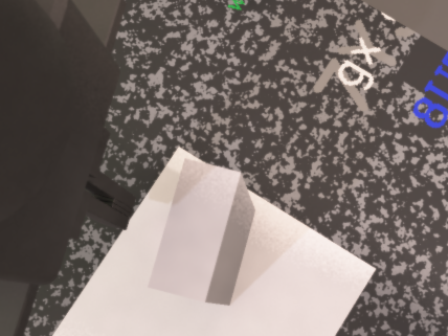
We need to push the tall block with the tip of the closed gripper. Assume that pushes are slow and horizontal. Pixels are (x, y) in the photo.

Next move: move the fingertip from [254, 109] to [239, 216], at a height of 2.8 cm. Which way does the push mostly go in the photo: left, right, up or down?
down

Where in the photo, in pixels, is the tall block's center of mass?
[210, 242]

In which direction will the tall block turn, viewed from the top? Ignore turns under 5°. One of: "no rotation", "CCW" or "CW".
CW
